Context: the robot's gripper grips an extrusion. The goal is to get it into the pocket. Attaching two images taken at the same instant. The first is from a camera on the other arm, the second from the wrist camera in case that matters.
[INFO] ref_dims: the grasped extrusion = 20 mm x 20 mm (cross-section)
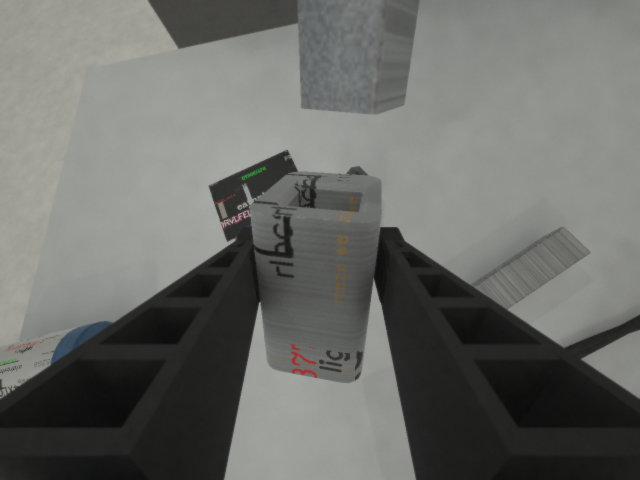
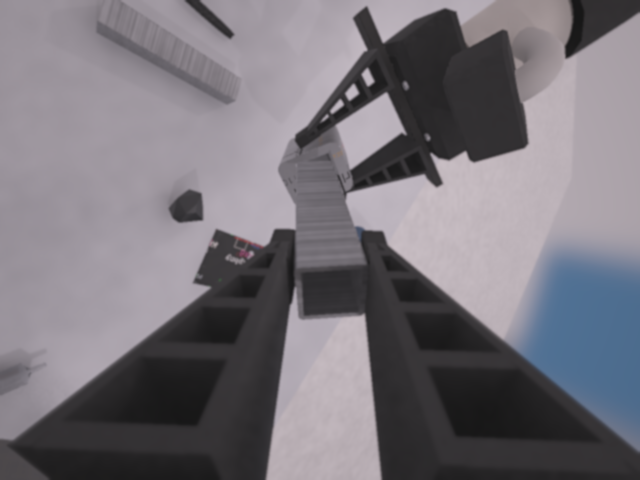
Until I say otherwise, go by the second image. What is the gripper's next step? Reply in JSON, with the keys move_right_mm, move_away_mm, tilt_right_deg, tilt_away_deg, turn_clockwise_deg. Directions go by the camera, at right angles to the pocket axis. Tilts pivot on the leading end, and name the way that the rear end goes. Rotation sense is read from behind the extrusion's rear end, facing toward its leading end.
{"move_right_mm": 2.5, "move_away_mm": 6.1, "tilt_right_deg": -4, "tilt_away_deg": 2, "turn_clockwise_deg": -21}
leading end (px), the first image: (354, 106)
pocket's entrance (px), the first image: (326, 194)
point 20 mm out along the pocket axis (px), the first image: (328, 121)
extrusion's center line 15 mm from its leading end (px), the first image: (358, 32)
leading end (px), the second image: (315, 178)
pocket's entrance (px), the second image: (319, 174)
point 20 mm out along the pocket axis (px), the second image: (318, 186)
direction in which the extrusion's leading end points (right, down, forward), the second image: [-0.07, -0.53, 0.84]
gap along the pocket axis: 23.6 mm
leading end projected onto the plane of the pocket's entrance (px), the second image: (316, 164)
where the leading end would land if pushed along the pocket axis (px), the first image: (348, 196)
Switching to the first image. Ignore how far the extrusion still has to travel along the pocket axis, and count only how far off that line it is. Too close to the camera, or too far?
Too close.
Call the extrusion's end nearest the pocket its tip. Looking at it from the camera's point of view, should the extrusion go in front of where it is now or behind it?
behind
